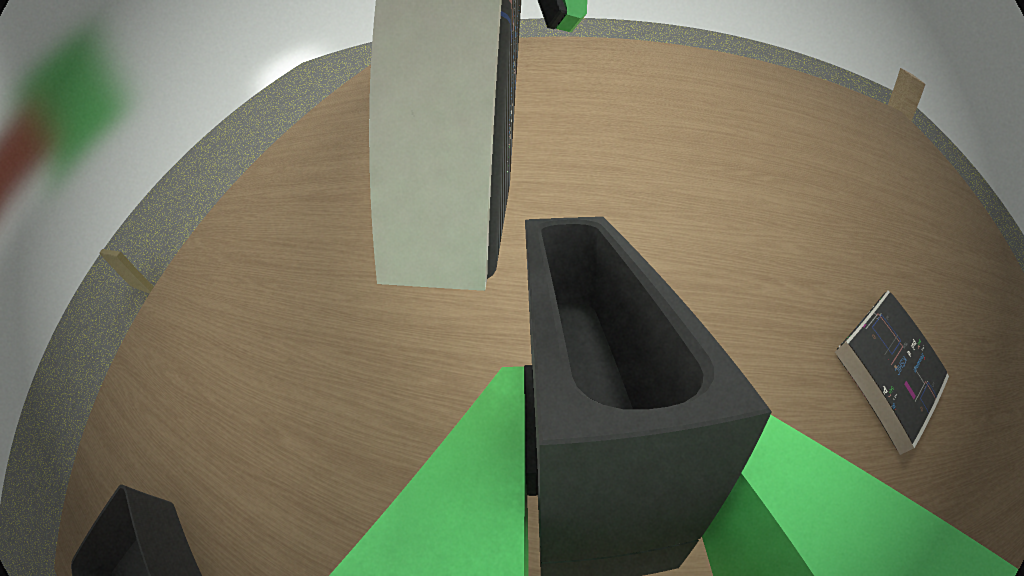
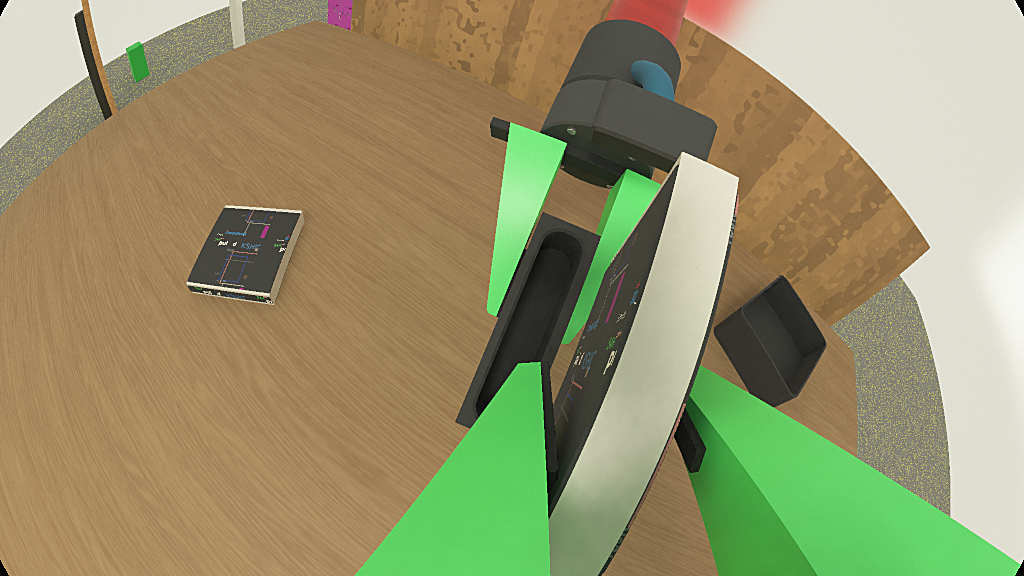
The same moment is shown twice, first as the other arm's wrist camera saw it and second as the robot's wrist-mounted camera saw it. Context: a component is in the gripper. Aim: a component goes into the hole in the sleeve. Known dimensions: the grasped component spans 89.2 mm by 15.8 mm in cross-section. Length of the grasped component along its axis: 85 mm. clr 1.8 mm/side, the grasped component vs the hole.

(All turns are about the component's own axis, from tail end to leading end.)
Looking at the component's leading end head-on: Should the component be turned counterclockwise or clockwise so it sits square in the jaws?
Clockwise
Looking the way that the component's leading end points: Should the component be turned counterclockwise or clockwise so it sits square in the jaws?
Counterclockwise
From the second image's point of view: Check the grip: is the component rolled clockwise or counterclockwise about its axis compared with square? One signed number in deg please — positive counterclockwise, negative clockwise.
-26
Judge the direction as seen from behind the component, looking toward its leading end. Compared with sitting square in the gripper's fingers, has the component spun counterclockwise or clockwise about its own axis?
Clockwise
